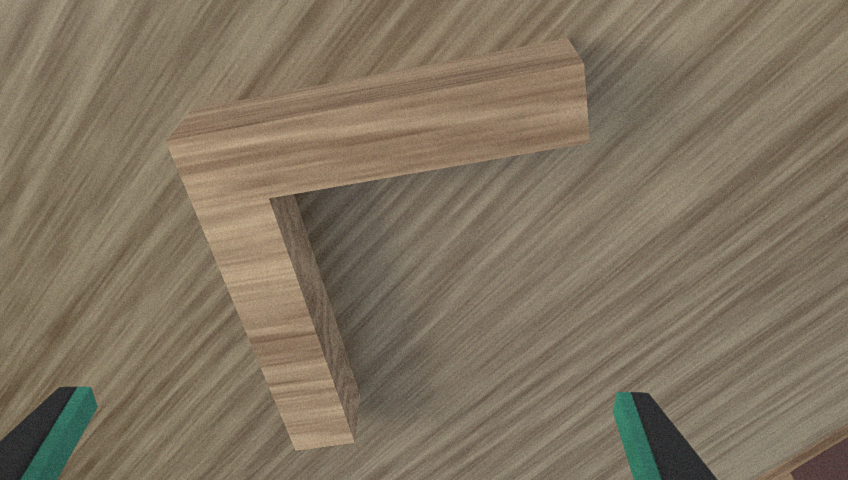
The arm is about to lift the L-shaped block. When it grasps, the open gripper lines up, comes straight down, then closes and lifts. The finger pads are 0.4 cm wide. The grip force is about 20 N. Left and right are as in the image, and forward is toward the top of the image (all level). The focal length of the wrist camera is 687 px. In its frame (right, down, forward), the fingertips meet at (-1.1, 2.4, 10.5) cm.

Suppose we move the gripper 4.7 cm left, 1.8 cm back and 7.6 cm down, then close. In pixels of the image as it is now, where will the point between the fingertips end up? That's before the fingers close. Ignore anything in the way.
(206, 238)

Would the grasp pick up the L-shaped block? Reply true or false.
true
